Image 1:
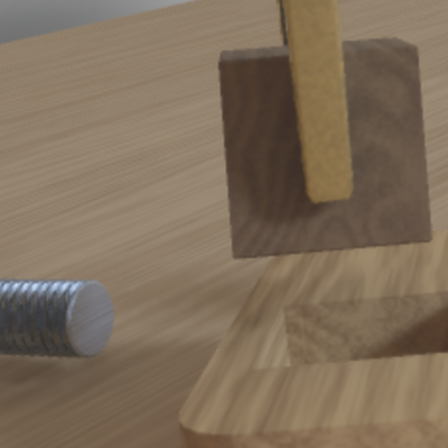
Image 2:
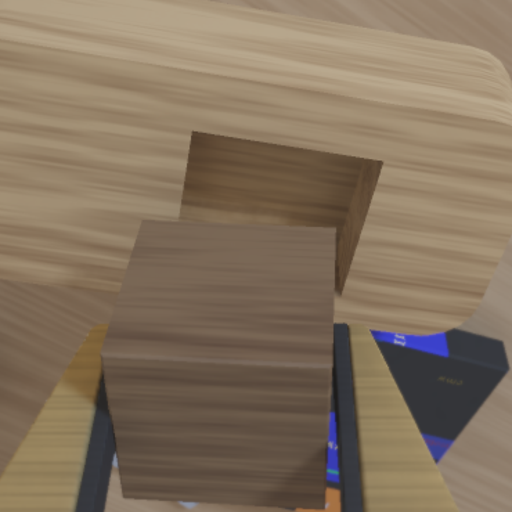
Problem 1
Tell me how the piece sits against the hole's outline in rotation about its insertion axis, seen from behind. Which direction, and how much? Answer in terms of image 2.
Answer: Counterclockwise, 11 degrees
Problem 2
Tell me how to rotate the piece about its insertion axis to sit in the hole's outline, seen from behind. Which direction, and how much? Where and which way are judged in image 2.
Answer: Clockwise, 11 degrees
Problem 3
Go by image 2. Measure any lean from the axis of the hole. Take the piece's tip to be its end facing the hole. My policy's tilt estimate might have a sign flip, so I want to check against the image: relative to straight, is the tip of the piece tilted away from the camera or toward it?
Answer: The tip is tilted away from the camera.
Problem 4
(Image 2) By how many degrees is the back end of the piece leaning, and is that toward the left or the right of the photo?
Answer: 3°, toward the left.
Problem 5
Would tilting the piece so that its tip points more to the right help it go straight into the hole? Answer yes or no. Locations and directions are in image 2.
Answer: no
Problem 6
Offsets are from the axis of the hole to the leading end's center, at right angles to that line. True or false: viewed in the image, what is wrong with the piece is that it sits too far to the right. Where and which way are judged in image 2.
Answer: False
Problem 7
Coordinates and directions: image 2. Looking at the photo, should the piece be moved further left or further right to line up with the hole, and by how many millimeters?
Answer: Further right, 4.7 mm
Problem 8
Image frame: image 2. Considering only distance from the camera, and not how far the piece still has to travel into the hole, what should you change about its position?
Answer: Move it closer to the camera
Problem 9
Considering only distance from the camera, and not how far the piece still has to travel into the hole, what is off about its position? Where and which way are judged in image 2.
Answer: It is too far from the camera
